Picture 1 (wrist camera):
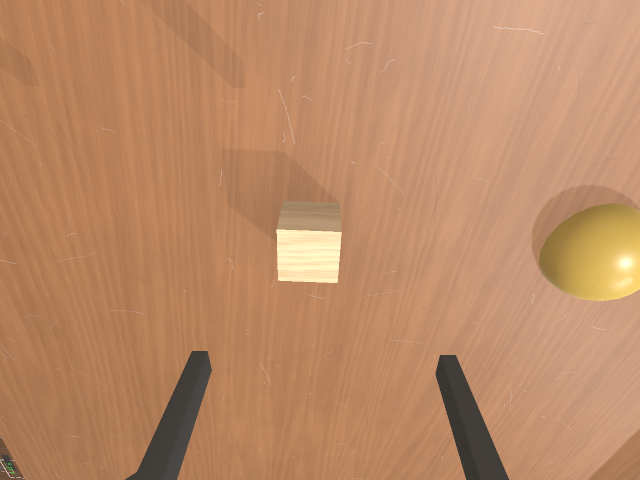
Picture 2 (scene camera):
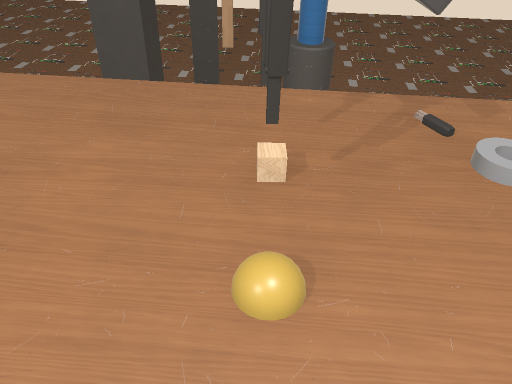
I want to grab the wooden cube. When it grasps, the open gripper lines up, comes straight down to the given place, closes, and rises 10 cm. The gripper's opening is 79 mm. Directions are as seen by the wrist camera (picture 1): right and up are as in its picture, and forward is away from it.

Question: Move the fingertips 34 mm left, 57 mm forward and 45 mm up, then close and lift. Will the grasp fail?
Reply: Yes.

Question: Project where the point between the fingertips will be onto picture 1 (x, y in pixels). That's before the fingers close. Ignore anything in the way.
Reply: (253, 235)

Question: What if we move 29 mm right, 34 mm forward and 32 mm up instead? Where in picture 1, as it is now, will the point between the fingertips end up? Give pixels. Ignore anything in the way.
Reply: (389, 264)

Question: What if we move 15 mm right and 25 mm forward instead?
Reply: (359, 343)

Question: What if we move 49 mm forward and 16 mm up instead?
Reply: (322, 296)

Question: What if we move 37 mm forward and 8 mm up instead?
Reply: (322, 317)

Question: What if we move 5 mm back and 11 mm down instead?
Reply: (323, 401)

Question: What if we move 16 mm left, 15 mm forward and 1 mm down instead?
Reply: (282, 351)

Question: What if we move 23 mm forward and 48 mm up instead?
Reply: (322, 227)
